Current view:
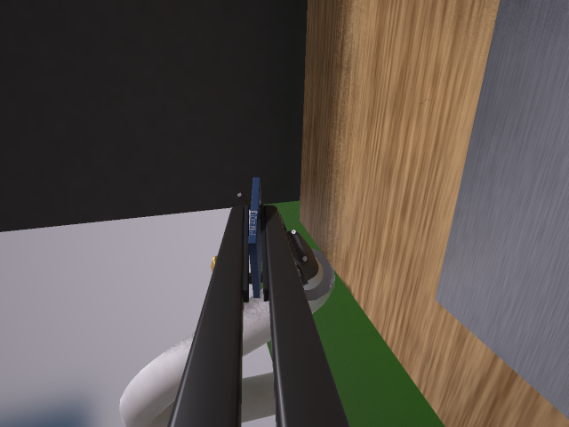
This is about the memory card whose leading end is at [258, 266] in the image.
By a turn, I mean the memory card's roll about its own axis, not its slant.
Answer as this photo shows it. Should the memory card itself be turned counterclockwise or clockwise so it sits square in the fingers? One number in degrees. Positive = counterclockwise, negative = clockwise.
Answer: +4.2

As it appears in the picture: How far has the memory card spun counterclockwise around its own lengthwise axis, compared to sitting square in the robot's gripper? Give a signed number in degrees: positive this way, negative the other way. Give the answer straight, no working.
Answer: -4.2

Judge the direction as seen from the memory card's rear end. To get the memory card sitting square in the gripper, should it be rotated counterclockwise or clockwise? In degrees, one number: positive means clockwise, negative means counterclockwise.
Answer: -4.2
